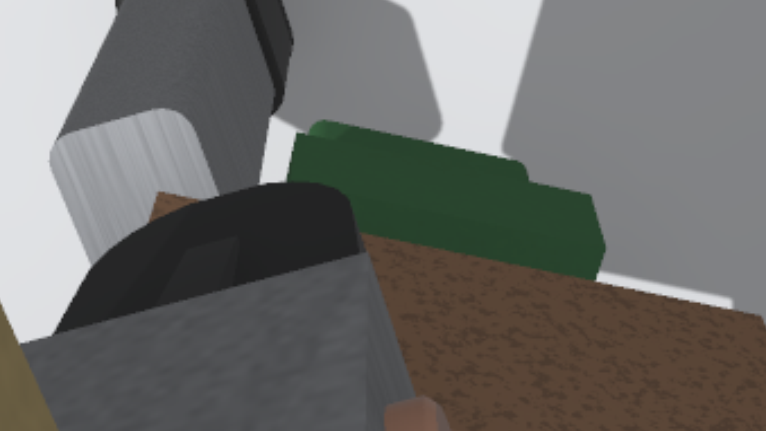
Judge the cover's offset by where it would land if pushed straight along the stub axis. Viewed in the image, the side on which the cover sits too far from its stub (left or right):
Right

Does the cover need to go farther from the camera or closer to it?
Farther from the camera, by 8 mm.

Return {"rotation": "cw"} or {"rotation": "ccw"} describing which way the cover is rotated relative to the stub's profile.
{"rotation": "cw"}

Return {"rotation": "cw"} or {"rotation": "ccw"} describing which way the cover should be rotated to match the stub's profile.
{"rotation": "ccw"}

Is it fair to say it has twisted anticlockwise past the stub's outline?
No
